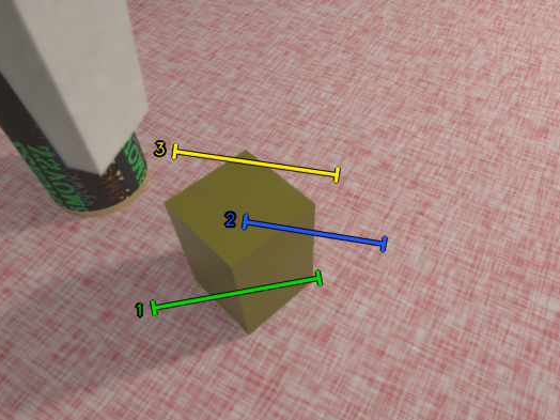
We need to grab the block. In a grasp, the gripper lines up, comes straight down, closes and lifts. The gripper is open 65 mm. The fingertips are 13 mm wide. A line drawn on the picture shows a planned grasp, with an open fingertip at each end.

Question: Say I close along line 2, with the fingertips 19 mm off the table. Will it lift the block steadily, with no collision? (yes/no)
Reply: no
